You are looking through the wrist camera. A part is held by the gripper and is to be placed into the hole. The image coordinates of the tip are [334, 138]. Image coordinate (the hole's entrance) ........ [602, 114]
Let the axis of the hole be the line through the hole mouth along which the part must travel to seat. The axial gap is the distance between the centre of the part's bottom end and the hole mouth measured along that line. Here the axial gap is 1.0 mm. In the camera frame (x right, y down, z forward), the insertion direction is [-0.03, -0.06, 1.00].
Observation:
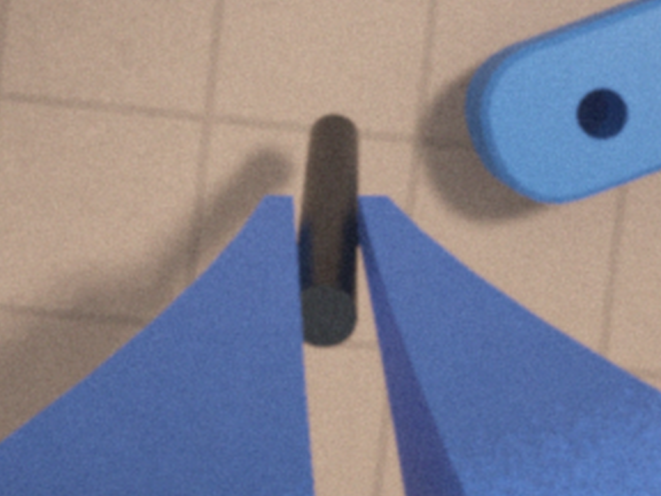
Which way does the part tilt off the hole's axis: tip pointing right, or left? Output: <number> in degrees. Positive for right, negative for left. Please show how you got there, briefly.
Tip at [334, 138]
50 mm back along its center line: [323, 305]
If it were straight, that would be at [370, 177]
The difference has a component of 44.5 px left
At about 10.41 px/mm, that's 44.5 / 10.41 = 4.3 mm
Its back end leans asin(4.3 / 50) = 5° that way, so its tip points right
Final answer: 5

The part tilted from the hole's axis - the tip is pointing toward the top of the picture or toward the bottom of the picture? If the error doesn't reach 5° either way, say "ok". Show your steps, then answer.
Tip at [334, 138]
50 mm back along its center line: [323, 305]
If it were straight, that would be at [370, 177]
The difference has a component of 130.6 px toward the bottom of the picture
At about 10.37 px/mm, that's 130.6 / 10.37 = 12.6 mm
Its back end leans asin(12.6 / 50) = 15° that way, so its tip points toward the top of the picture
Final answer: up

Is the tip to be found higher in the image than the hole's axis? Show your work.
Tip at [334, 138], hole at [602, 114]
Gap along the axis ≈ 1.0 mm
Pushed straight in, it lands at [333, 137]
Its miss has a component of 22.9 px toward the bottom of the picture
Scale that way ≈ 7.62 px/mm
Offset = 22.9 / 7.62 = 3.0 mm
Final answer: no
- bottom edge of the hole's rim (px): [601, 140]
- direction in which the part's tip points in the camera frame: [0.06, -0.31, 0.95]
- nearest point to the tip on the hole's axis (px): [604, 114]
